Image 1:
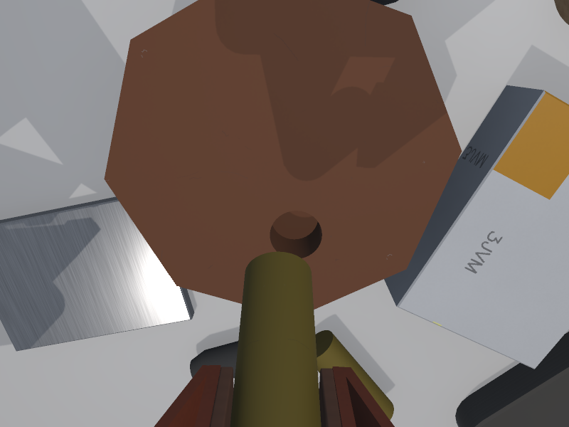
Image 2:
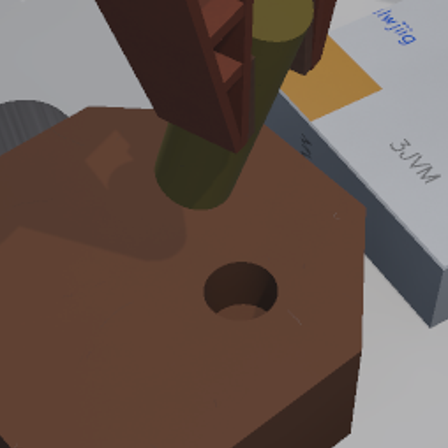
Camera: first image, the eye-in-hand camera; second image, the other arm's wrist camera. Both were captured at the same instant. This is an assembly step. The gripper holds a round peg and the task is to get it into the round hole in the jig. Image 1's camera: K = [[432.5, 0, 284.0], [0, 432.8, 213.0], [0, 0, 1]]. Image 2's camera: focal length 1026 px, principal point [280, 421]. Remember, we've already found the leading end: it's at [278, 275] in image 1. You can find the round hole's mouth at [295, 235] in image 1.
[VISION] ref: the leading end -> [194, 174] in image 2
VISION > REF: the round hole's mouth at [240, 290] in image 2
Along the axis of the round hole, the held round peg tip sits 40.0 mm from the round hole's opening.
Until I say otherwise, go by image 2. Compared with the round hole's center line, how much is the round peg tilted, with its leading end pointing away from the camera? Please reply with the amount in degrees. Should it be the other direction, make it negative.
12
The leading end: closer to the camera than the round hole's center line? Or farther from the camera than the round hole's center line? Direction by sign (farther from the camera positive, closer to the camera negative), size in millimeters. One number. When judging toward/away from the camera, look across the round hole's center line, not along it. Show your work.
Image 2: leading end at [194, 174], round hole at [240, 290]
Image 1: leading end at [278, 275], round hole at [295, 235]
Let g be the gap along the axis, d the offset away from image 2's camera, and s the offset to the right in image 2
s ≈ -8.4 mm
In image 2 it looks 23.7 mm out along the axis: 0.62 g + 0.79 d + 0.02 s = 23.7
In image 1 it looks 9.5 mm out along the axis: 0.39 g - 0.47 d + 0.79 s = 9.5
Solving: g = 40.0 mm, d = -1.2 mm
So: -1.2
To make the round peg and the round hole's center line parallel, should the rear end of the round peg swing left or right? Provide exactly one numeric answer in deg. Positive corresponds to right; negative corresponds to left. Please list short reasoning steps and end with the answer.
Leading end at [194, 174]
30 mm back along its center line: [231, 81]
If it were straight, that would be at [184, 53]
The difference has a component of 45.6 px right
At about 5.68 px/mm, that's 45.6 / 5.68 = 8.0 mm
Its rear end leans asin(8.0 / 30) = 15° that way, so its leading end points left
So: -15
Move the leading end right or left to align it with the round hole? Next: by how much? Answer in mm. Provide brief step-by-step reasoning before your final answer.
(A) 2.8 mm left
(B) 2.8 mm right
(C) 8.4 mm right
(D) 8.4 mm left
Leading end at [194, 174], round hole at [240, 290]
Gap along the axis ≈ 40.0 mm
Pushed straight in, it lands at [205, 296]
Its miss has a component of 35.6 px left
Scale that way ≈ 4.24 px/mm
Offset = 35.6 / 4.24 = 8.4 mm
So: C
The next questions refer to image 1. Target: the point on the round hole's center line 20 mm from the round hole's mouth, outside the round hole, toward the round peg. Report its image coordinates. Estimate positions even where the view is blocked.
[298, 261]
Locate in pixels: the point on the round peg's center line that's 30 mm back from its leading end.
[276, 392]
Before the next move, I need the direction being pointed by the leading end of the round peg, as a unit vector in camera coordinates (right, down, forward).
[0.00, -0.64, 0.77]
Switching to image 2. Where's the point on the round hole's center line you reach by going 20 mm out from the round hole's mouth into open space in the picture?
[238, 234]
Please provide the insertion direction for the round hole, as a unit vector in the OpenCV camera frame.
[-0.01, 0.51, 0.86]
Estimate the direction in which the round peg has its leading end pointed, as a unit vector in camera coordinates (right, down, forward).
[-0.29, 0.33, 0.90]
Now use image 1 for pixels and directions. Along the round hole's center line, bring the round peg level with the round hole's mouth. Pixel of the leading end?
[279, 217]
